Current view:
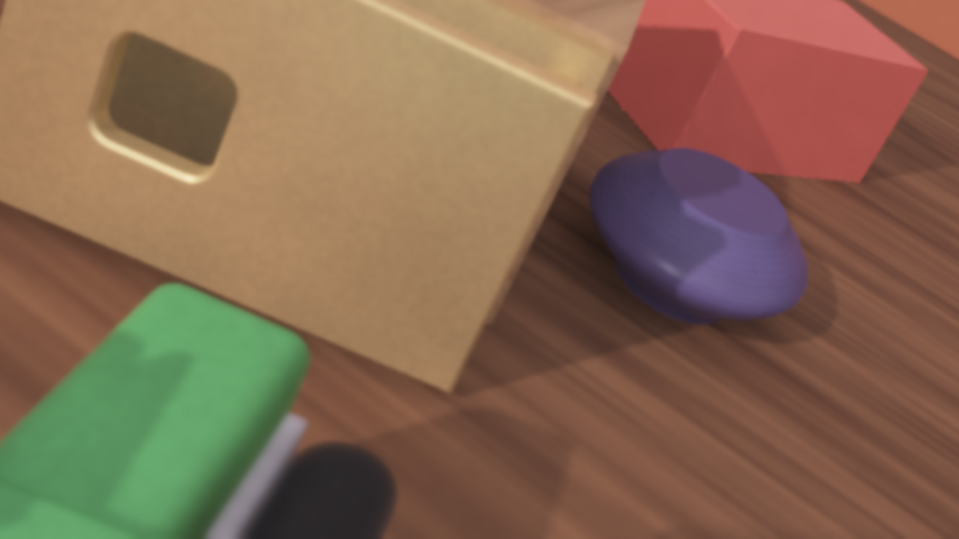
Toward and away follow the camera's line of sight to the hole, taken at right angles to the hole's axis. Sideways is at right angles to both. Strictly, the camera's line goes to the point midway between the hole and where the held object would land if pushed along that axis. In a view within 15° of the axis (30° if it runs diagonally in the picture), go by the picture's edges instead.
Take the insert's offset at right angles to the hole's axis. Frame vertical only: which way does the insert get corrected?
Toward the top
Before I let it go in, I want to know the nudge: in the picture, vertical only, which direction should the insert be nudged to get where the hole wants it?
Up
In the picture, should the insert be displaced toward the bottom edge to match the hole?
No
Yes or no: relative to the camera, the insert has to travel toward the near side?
No
